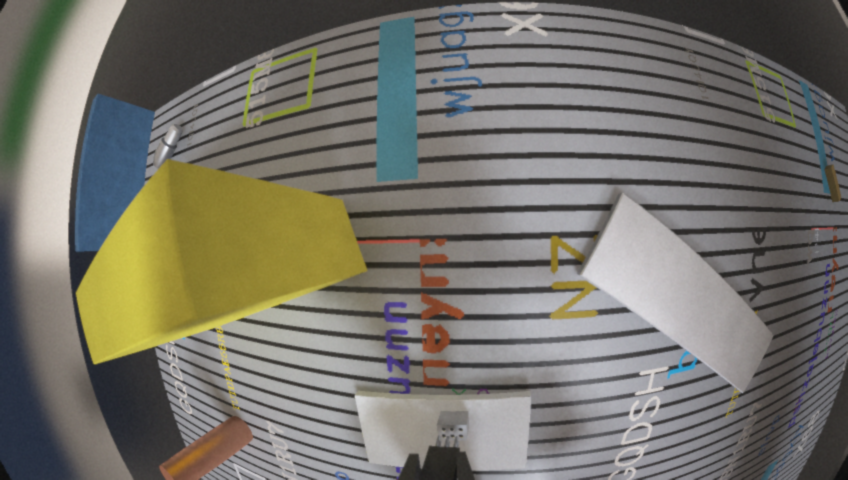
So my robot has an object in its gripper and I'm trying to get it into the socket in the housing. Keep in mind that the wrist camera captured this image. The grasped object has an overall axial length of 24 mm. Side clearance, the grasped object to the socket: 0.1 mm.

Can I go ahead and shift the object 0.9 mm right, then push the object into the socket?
Not yet. Tilt the object's rear end 11° closer to the camera, pivoting on its tip. Then make that move, and push it straight in.

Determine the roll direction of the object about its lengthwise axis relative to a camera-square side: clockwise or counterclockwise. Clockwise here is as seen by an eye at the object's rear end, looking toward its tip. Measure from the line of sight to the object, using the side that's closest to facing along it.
counterclockwise

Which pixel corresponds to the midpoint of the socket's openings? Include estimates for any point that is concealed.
[452, 432]

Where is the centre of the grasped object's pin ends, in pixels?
[448, 439]

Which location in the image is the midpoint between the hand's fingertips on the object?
[438, 468]

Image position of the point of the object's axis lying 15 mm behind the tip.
[441, 468]

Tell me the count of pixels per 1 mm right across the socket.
2.5

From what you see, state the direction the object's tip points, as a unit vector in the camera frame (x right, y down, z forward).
[0.23, -0.19, 0.95]

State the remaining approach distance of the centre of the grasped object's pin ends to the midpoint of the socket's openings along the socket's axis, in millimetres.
4.4 mm

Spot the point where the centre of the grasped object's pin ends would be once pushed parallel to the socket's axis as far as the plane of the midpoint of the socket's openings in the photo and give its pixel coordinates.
[449, 433]

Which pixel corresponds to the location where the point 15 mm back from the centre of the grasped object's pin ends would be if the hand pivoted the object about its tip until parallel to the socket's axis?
[442, 463]

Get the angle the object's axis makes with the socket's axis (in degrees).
11°
